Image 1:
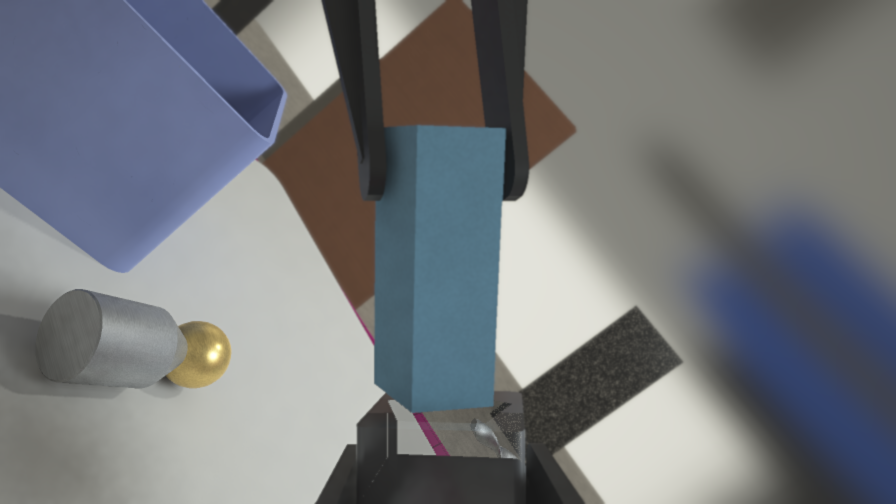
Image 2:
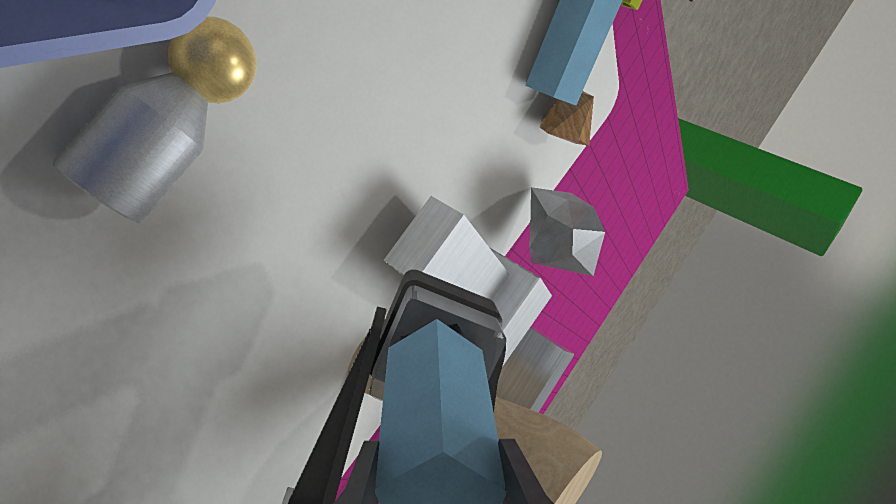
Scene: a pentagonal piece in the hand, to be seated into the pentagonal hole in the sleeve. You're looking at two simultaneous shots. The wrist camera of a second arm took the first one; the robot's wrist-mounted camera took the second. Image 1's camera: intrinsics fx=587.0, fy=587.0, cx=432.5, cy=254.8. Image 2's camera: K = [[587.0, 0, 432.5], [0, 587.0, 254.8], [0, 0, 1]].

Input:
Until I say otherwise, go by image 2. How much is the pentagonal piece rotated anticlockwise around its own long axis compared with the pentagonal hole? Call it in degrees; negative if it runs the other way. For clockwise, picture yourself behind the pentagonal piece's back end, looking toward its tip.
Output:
21

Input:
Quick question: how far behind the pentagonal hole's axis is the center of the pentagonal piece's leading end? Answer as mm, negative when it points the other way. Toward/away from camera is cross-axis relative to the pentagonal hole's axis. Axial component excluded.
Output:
-3.0

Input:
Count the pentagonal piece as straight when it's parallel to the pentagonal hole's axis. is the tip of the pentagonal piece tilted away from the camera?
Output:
no

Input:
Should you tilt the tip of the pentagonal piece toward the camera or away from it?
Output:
away
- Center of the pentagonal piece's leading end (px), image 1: (438, 387)
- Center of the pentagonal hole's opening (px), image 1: (447, 407)
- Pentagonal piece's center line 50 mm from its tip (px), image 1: (445, 162)
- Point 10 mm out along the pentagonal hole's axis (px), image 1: (446, 361)
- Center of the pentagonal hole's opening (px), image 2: (437, 366)
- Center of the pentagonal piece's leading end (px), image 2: (434, 362)
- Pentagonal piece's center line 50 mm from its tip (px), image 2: (439, 483)
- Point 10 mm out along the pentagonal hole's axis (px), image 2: (439, 379)
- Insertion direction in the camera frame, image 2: [-0.04, -0.20, 0.98]
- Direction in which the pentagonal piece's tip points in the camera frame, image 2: [-0.02, -0.37, 0.93]
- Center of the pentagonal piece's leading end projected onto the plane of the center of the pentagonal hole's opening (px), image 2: (434, 357)
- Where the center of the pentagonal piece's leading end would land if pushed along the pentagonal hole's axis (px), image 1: (439, 404)

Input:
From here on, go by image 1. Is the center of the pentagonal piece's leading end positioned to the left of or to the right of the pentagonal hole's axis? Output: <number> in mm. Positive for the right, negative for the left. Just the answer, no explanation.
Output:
-1.8

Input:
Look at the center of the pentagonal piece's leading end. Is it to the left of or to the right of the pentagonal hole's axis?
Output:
Left
